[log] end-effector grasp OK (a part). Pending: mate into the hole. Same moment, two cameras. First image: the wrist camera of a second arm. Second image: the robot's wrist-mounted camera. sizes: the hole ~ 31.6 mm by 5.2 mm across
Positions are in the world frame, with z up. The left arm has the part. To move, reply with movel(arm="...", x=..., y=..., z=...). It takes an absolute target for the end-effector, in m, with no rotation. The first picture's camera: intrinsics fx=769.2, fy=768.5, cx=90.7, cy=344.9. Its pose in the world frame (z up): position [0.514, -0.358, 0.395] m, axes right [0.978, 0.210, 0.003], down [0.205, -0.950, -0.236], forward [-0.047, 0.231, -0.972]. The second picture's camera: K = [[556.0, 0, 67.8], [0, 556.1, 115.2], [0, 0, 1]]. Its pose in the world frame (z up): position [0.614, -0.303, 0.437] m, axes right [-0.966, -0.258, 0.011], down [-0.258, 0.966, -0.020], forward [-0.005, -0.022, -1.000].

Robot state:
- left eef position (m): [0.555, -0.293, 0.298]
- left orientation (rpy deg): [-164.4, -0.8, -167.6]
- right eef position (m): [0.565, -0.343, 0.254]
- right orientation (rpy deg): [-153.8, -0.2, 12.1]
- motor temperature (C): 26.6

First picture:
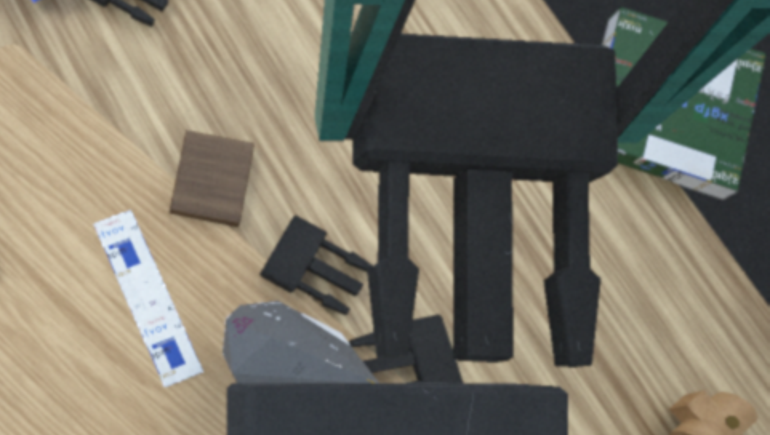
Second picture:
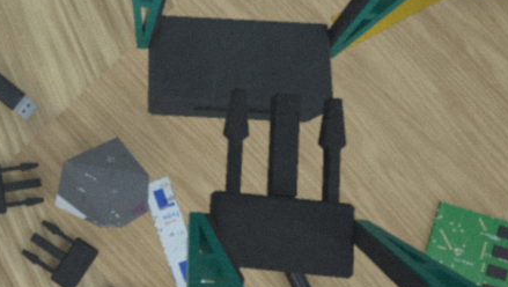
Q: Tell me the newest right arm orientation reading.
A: [-153.8, -0.2, 12.1]
